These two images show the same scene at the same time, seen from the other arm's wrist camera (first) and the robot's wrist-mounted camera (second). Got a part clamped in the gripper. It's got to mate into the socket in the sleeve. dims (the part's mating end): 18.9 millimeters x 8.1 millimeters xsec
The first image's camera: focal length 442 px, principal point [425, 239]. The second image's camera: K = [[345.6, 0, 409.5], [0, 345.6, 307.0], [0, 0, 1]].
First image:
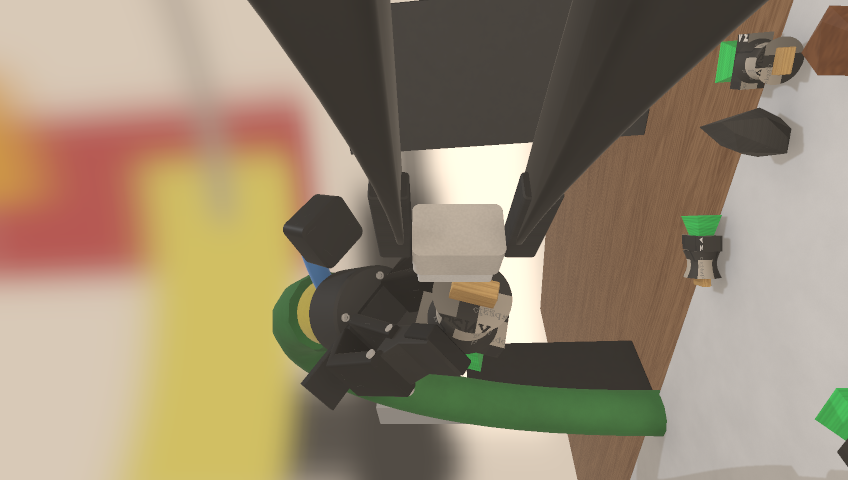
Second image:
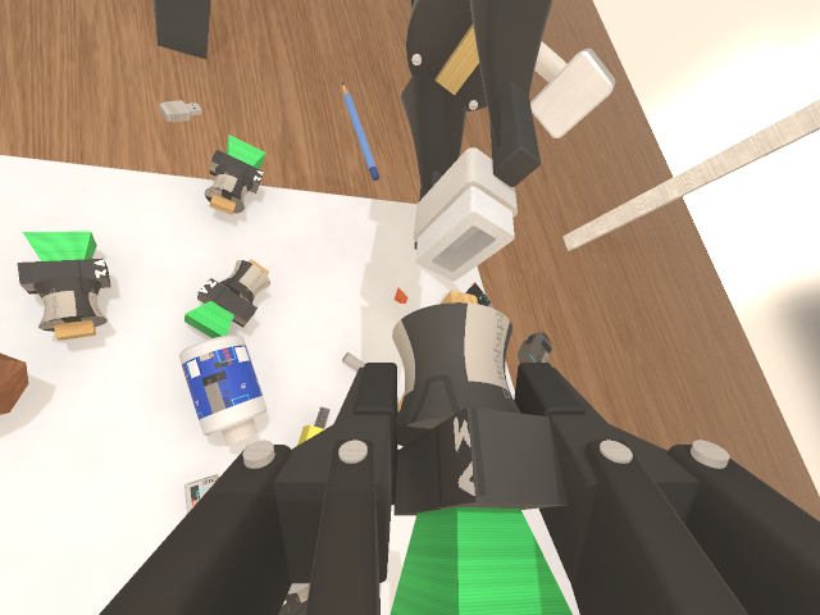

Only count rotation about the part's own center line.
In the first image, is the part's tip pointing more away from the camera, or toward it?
toward

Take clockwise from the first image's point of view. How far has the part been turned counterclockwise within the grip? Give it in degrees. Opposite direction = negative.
+20

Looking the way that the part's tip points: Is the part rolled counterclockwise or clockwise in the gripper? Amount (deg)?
20° clockwise
